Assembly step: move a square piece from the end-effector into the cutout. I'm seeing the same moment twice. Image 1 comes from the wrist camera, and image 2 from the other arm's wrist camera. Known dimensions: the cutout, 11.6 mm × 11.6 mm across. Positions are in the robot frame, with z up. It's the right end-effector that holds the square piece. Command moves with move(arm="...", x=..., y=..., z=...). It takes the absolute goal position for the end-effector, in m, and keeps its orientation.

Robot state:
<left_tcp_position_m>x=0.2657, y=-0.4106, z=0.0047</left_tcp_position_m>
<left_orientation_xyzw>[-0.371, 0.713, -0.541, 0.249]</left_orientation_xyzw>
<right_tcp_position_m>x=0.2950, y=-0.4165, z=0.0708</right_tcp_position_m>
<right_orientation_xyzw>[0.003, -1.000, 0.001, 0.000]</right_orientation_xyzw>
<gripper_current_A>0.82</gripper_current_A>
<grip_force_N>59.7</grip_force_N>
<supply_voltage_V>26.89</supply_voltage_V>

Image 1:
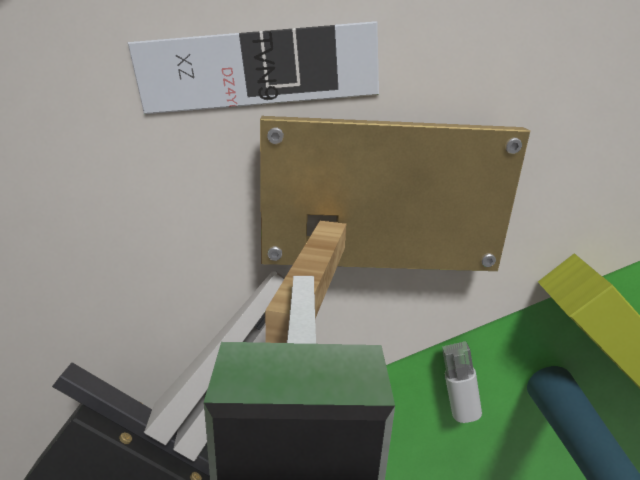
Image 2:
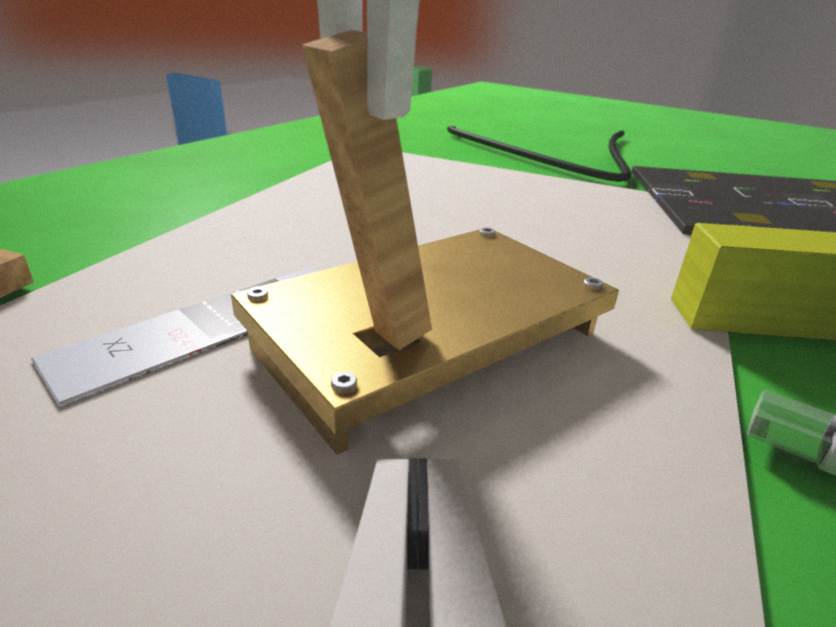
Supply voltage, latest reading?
26.89 V
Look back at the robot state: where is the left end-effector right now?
x=0.2657, y=-0.4106, z=0.0047
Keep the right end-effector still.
move(arm="right", x=0.2950, y=-0.4165, z=0.0708)
